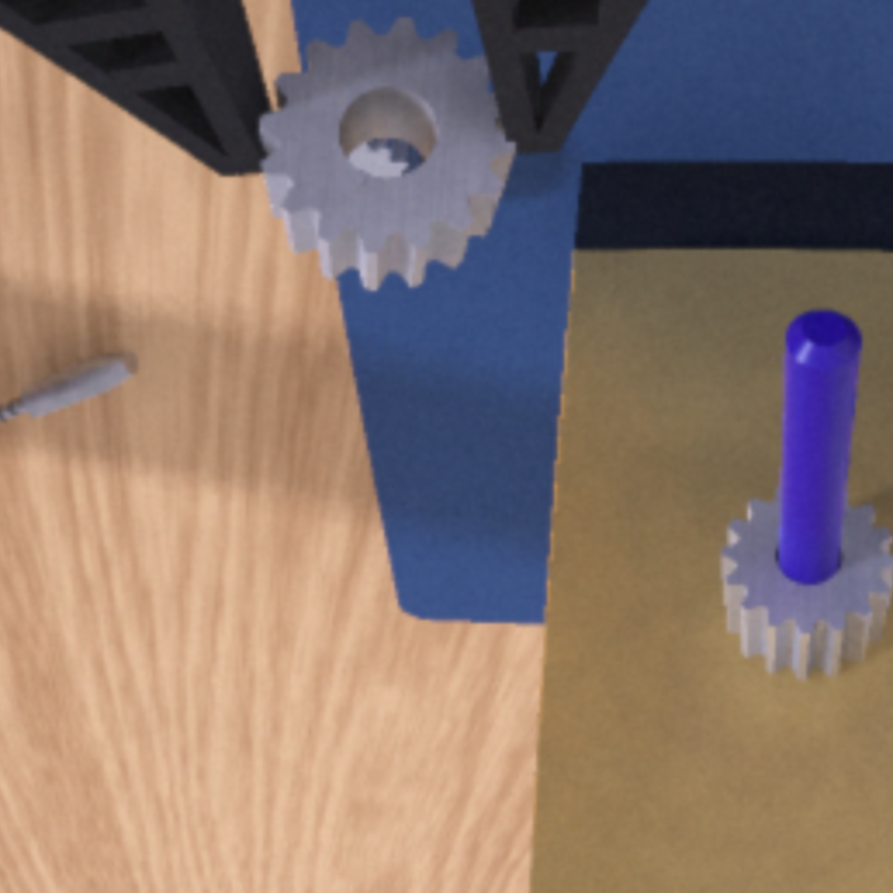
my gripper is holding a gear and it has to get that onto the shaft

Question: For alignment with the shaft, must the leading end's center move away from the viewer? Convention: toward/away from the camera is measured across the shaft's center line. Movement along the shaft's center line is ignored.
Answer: no
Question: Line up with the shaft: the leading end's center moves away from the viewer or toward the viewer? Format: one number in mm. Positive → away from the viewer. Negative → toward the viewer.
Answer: -11
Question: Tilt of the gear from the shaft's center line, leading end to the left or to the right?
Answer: left
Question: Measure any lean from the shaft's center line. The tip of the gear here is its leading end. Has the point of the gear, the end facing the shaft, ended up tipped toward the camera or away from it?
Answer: Away from it
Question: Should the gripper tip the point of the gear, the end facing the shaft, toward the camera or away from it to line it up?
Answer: Toward the camera
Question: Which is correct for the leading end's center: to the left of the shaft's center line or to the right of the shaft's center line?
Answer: left
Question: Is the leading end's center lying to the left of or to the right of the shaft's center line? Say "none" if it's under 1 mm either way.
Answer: left
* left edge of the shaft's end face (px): [802, 331]
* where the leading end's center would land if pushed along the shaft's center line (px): [418, 292]
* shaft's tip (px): [824, 329]
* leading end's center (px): [385, 179]
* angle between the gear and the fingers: 28.8°
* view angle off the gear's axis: 17.0°
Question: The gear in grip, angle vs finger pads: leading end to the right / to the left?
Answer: left
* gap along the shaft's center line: 17 mm
